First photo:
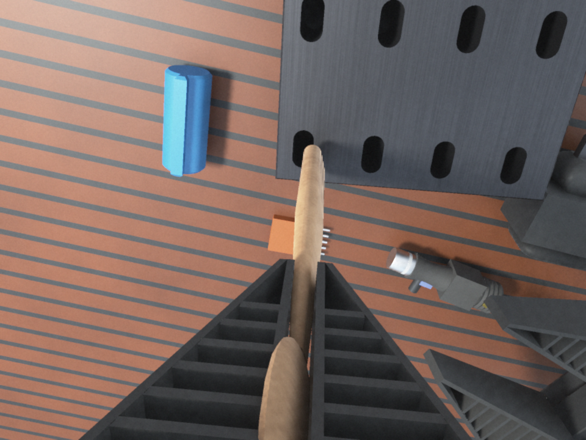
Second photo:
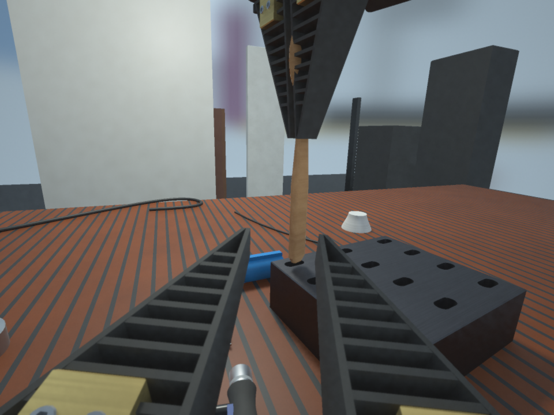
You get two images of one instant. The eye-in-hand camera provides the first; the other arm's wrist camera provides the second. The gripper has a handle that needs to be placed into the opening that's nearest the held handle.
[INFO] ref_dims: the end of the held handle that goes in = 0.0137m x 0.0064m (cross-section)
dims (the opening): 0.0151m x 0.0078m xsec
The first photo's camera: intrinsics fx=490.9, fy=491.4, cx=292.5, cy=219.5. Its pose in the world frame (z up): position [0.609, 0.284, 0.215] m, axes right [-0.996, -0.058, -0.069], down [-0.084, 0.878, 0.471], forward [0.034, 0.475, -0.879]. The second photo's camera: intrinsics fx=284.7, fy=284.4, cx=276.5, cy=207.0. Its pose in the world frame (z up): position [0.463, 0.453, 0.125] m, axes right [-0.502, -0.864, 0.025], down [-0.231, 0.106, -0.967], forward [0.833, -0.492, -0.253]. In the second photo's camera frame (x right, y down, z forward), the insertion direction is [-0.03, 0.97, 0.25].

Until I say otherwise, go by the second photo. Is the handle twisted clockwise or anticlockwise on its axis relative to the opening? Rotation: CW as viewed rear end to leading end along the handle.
Anticlockwise

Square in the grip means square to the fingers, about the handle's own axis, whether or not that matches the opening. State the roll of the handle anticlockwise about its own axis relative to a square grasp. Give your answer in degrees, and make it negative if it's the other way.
16

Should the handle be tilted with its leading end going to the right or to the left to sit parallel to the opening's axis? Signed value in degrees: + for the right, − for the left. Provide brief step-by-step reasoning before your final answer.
Leading end at (296,260)
50 mm back along its center line: (299,188)
If it were straight, that would be at (299,188)
The difference has a component of 0.0 px to the left
At about 1.58 px/mm, that's 0.0 / 1.58 = 0.0 mm
Its rear end leans asin(0.0 / 50) = 0° that way
Answer: 0

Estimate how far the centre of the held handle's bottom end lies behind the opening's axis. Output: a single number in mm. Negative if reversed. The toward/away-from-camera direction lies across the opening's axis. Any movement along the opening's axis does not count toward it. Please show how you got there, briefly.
The second photo: leading end at (296,260), opening at (294,263)
The first photo: leading end at (314,158), opening at (302,149)
Let g be the gap along the axis, d the offset away from the second photo's camera, and s the offset to the right in the second photo
s ≈ 1.3 mm
In the second photo it looks 1.6 mm out along the axis: 0.9 g + 0.43 d = 1.6
In the first photo it looks 4.9 mm across the axis (right is positive): -0.86 d + 0.51 s = 4.9
Solving: g = 4.1 mm, d = -4.9 mm
Answer: -4.9

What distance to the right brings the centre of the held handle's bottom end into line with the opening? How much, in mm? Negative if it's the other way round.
-1.3

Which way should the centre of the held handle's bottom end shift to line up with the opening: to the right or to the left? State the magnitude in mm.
1.3 mm left
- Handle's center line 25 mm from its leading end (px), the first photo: (312,185)
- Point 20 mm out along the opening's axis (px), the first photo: (299,169)
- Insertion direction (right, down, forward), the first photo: [0.07, -0.47, 0.88]
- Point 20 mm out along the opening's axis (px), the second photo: (295,236)
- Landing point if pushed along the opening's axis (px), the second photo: (296,266)
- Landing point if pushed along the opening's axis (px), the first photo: (315,154)

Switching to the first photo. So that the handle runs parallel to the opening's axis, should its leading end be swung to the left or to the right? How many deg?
0°

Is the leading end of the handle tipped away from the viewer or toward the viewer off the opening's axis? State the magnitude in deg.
0°

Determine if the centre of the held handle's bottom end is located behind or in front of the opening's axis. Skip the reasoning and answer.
Behind
